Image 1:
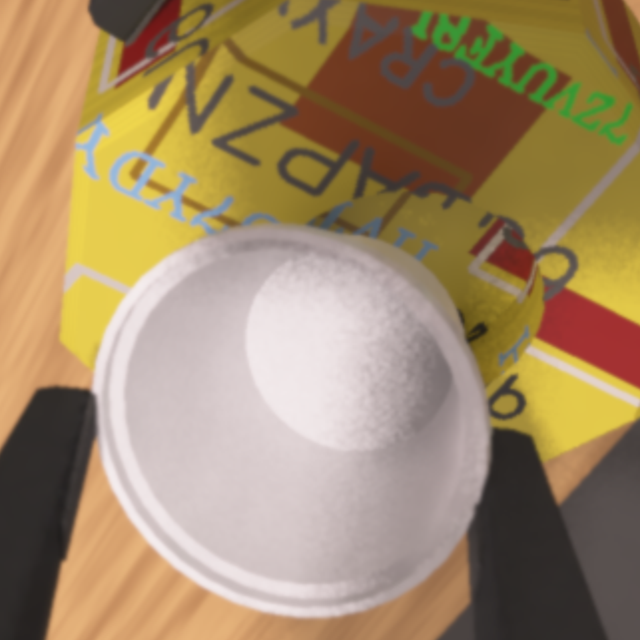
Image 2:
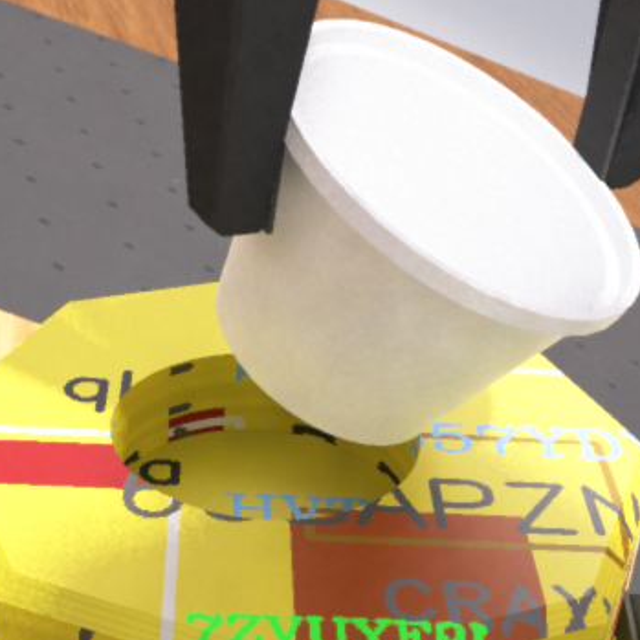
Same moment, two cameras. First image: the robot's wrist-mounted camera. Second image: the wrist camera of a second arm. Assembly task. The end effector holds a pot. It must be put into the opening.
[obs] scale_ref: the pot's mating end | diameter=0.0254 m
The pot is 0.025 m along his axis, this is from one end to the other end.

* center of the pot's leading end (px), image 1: (350, 347)
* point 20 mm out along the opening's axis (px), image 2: (278, 251)
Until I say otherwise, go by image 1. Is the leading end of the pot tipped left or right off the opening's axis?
right
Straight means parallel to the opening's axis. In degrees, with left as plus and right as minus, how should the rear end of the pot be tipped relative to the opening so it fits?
-14.6°
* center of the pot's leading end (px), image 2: (327, 348)
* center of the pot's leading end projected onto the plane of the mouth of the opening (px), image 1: (350, 296)
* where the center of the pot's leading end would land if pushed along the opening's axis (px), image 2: (320, 420)
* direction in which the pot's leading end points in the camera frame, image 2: [-0.49, 0.63, 0.60]
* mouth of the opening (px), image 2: (265, 429)
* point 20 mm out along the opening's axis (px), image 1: (409, 428)
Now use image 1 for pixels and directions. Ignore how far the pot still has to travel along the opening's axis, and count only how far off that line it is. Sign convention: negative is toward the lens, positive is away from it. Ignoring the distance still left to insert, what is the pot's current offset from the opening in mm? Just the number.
-1.5
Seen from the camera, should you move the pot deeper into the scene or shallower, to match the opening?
Deeper
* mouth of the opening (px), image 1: (402, 305)
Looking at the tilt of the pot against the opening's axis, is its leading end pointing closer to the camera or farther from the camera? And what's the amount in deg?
farther, 23.4°
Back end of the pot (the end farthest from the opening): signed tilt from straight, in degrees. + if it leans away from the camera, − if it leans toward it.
-23.4°
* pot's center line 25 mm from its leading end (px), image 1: (282, 428)
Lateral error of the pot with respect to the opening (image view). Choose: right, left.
Left
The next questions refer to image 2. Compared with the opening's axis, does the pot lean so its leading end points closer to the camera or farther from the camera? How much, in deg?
farther, 9.1°
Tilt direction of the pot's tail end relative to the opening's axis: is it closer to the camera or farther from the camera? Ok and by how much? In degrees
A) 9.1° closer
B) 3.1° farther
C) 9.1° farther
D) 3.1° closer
A
